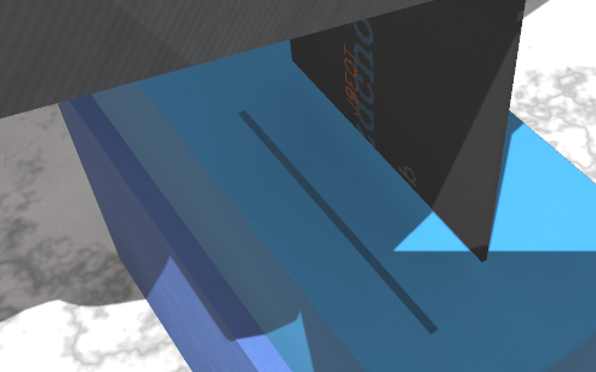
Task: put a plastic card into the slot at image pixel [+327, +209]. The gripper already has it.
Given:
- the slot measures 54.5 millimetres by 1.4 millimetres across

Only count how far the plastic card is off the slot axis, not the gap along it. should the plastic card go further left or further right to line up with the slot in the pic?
further left
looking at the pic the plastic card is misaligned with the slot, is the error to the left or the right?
to the right
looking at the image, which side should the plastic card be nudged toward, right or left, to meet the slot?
left
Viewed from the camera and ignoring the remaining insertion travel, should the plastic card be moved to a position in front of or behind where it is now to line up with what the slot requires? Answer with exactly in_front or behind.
in_front
